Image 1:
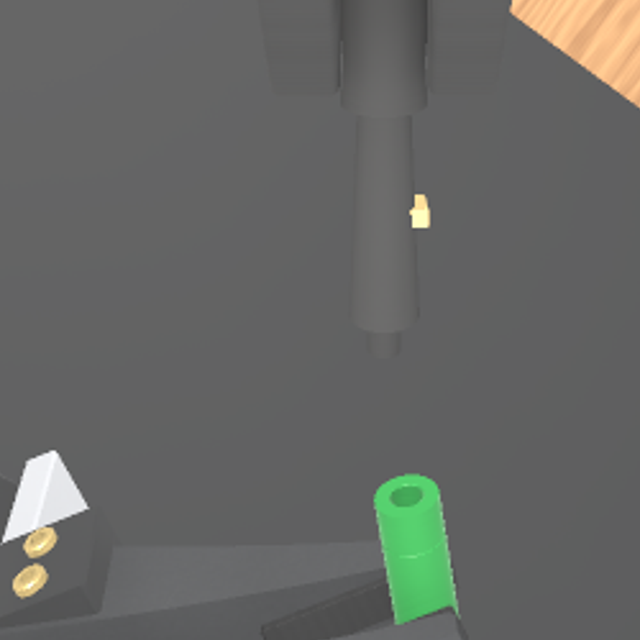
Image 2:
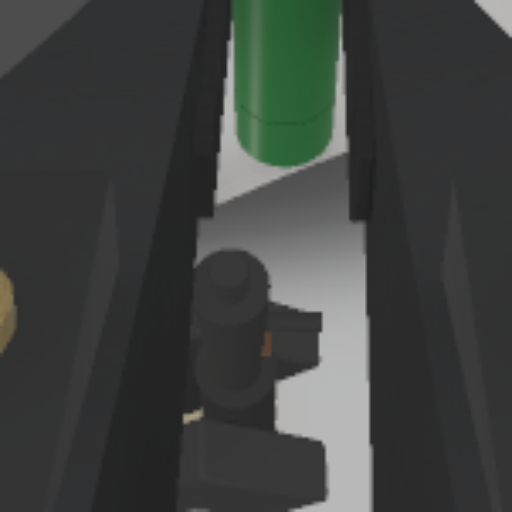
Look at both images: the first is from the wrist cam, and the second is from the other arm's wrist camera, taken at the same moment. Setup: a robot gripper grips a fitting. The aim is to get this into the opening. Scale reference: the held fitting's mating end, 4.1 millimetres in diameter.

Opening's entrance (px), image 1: (406, 495)
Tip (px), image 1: (384, 350)
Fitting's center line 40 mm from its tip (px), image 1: (384, 30)
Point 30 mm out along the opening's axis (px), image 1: (371, 288)
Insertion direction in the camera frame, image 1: [0.15, 0.95, 0.28]
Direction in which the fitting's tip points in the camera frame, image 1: [0.00, 0.96, 0.27]
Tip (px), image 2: (228, 268)
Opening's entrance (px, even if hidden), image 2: (284, 126)
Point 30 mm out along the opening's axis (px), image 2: (279, 300)
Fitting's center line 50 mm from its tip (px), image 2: (239, 410)
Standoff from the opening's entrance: 24.4 mm
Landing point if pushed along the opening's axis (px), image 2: (223, 122)
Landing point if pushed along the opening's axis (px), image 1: (412, 521)

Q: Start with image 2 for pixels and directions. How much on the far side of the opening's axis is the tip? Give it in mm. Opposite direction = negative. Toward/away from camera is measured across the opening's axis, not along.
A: 0.5

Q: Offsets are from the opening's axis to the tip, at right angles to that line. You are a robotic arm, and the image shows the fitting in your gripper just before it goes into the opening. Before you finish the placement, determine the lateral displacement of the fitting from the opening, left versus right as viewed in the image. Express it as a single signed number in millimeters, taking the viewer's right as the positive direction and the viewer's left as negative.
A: -5.2 mm

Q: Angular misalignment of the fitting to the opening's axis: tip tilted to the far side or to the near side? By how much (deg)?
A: Near side, 8°

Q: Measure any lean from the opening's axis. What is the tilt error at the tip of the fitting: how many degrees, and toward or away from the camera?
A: 8° toward the camera

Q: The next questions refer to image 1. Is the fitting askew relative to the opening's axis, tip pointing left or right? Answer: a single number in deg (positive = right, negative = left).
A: -8

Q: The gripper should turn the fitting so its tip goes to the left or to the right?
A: So the tip goes to the right.
